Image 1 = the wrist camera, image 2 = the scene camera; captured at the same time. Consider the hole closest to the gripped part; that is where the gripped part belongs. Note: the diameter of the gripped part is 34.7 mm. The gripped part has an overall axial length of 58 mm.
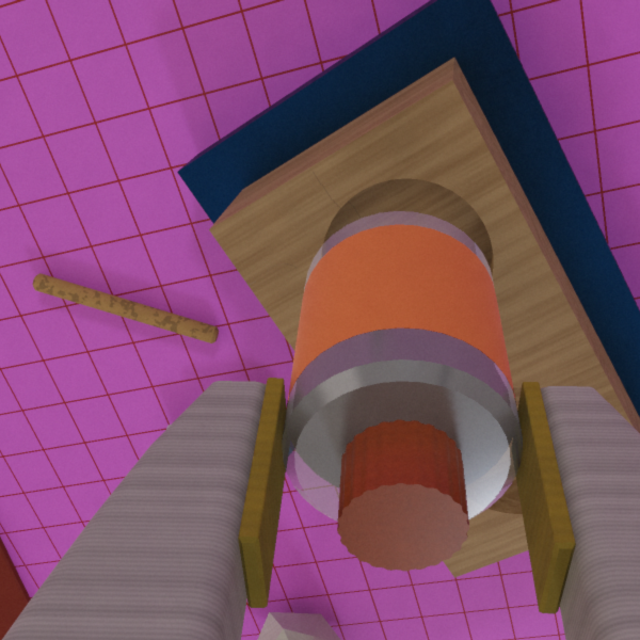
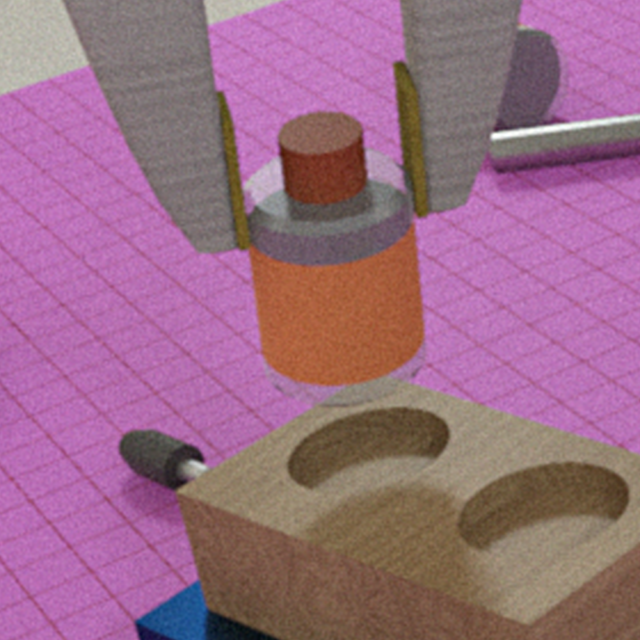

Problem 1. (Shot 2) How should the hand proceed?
Swing the gripped part's tail end 6° to the left and 9° further from the camera, pivoting on its leading end. Shift the gripped part 2.3 mm nearer to the camera. Then slide it straight in.
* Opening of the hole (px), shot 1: [406, 264]
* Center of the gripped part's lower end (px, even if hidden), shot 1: [398, 291]
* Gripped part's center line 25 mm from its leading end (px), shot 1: [400, 374]
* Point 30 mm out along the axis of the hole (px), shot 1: [395, 325]
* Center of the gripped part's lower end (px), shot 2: [346, 364]
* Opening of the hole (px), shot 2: [368, 449]
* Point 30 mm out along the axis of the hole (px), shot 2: [339, 327]
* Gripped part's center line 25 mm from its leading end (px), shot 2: [335, 267]
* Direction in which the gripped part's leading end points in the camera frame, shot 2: [0.01, 0.86, 0.51]
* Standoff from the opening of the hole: 20.1 mm
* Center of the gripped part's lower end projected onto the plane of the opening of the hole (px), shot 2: [365, 444]
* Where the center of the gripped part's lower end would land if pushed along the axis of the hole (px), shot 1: [405, 254]
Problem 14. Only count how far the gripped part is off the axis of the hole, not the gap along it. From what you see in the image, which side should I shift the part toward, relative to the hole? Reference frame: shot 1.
The right
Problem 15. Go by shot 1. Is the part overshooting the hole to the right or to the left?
left
